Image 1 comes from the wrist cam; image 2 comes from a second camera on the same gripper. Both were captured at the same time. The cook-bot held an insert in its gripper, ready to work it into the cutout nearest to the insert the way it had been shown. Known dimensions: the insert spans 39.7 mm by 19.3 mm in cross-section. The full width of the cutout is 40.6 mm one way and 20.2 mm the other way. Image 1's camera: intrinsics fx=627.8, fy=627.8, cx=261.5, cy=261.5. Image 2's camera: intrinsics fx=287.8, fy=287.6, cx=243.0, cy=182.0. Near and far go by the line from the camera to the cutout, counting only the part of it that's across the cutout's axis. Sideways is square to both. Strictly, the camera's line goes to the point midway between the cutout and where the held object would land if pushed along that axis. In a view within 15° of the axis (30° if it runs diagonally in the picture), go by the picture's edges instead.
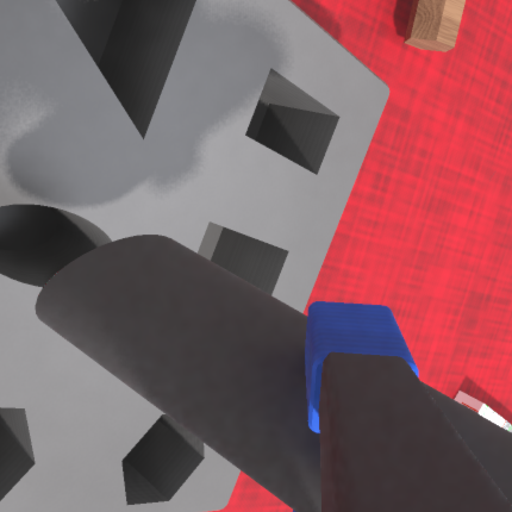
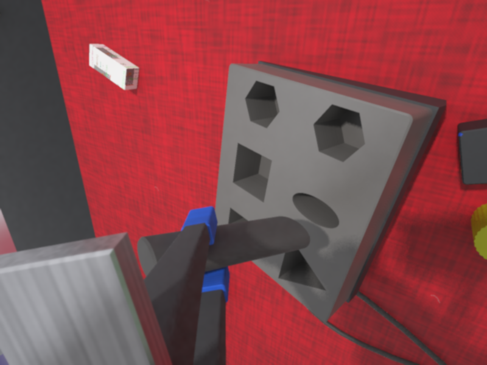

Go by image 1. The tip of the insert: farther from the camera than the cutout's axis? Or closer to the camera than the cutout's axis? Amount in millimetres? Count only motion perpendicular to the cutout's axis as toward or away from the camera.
3.9 mm closer
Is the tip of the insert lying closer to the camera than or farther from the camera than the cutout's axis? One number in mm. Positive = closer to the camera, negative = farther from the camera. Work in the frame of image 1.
+3.9
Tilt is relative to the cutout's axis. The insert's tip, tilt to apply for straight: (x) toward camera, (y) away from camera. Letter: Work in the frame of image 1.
y
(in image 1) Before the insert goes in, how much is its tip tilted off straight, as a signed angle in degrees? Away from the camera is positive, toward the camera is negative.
-16°
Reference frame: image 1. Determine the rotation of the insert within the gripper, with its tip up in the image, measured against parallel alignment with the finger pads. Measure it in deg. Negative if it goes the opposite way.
+15
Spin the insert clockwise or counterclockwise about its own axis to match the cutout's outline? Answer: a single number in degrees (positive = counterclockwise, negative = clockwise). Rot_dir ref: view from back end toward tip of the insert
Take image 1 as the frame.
-22
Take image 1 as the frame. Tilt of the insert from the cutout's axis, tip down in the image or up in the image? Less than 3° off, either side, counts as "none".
none
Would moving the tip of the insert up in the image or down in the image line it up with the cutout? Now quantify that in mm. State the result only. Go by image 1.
1.8 mm down
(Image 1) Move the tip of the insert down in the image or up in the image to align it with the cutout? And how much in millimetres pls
1.8 mm down
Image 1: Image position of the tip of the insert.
x=112, y=277
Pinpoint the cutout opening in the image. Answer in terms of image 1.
x=50, y=248
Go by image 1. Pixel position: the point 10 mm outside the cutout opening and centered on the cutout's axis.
x=69, y=260
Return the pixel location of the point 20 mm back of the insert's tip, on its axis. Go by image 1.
x=182, y=322
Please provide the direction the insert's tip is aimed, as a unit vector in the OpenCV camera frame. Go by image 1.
[-0.79, -0.43, 0.45]
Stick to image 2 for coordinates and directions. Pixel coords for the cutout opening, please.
x=314, y=210
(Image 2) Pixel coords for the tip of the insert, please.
x=289, y=231
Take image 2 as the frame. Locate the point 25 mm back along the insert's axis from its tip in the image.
x=258, y=237
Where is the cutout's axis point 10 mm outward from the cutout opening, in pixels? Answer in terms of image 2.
x=306, y=214
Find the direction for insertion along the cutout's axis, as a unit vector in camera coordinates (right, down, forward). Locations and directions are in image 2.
[0.72, -0.26, 0.65]
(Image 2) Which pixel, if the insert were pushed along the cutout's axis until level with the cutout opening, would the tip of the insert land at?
x=317, y=215
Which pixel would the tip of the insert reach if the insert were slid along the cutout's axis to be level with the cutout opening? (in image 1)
x=42, y=234
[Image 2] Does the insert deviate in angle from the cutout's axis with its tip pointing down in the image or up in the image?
down
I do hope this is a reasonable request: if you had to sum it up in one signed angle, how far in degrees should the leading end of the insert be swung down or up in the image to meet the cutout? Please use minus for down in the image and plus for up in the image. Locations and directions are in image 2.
+15°
